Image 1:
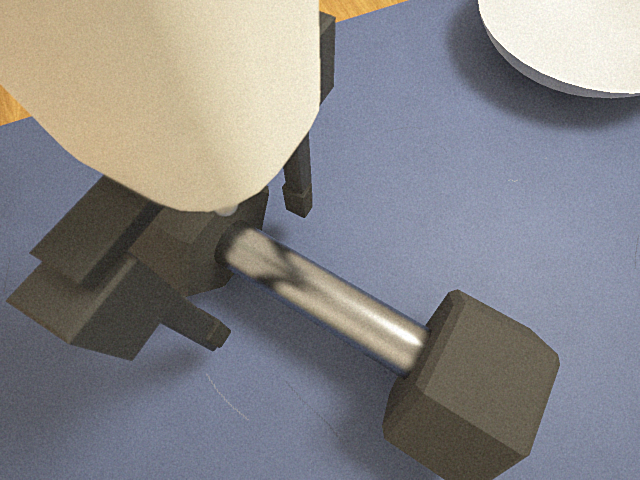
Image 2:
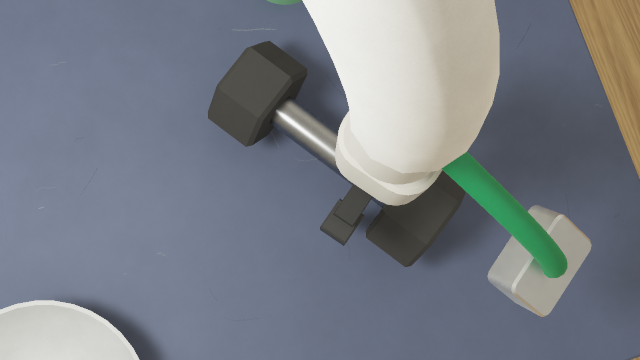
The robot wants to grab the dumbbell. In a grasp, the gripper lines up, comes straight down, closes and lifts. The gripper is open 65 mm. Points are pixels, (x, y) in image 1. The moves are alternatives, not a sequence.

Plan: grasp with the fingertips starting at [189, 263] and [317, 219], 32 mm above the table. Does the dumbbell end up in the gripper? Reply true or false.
false

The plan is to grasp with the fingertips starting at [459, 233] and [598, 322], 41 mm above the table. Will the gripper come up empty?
Yes
